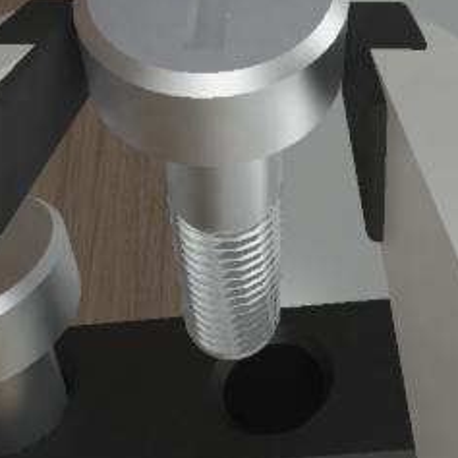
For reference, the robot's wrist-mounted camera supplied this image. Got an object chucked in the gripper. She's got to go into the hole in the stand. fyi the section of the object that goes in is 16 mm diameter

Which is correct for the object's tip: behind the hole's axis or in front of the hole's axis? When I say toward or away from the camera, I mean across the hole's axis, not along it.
Behind

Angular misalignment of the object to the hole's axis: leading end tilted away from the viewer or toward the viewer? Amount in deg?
Away, 20 degrees

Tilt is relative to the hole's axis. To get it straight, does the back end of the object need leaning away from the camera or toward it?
Away from the camera

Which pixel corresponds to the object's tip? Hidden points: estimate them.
(232, 313)

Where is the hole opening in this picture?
(271, 376)

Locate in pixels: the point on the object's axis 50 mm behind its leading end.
(220, 122)

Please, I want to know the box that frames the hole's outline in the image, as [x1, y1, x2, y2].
[221, 334, 321, 424]

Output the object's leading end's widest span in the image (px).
90 px

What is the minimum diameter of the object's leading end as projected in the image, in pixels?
86 px

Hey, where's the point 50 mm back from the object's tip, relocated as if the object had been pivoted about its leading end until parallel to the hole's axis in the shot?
(174, 47)

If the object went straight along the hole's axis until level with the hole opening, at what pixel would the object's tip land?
(245, 371)

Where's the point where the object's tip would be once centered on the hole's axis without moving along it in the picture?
(259, 318)

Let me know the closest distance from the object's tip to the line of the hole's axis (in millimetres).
5 mm
